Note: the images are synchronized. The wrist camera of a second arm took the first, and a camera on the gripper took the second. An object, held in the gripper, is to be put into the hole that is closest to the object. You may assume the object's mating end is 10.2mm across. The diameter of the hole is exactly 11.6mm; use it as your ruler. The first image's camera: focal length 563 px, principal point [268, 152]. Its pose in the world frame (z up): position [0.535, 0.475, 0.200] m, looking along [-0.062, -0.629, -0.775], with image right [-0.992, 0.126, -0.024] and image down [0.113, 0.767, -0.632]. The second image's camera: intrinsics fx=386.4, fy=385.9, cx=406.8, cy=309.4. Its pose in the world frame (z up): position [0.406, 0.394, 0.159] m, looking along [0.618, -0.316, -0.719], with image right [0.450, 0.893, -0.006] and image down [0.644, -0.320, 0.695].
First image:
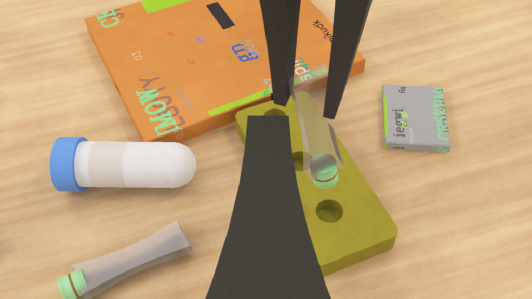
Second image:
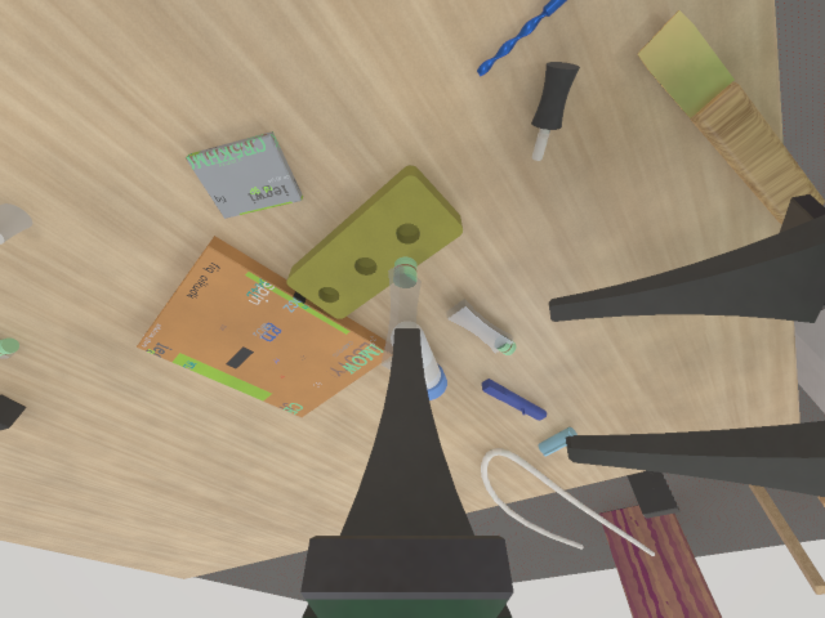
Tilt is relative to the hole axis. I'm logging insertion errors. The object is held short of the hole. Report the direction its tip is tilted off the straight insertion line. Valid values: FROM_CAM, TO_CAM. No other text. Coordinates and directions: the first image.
TO_CAM
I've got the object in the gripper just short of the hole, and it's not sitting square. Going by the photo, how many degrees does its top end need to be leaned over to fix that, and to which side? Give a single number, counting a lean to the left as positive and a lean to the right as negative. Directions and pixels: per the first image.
-9°
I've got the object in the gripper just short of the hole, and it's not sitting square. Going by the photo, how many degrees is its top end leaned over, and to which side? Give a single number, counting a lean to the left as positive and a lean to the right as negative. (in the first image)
9°
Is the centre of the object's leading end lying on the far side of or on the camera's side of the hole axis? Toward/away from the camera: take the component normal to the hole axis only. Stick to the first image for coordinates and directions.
Far side
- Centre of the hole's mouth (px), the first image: [329, 210]
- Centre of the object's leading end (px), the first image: [325, 179]
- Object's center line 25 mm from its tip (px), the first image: [318, 134]
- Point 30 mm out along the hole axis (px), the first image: [334, 167]
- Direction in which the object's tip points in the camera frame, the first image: [0.18, 0.68, 0.71]
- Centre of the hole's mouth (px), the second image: [408, 234]
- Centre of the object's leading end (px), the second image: [405, 264]
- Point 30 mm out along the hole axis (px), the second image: [407, 273]
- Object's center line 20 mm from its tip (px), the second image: [404, 299]
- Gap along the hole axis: 20 mm
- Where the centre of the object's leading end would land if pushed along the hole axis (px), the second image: [406, 239]
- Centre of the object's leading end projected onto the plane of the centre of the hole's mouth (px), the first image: [322, 207]
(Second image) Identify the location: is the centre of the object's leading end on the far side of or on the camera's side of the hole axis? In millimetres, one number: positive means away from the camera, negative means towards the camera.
+3
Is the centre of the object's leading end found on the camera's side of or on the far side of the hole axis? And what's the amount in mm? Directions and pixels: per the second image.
Far side, 3 mm
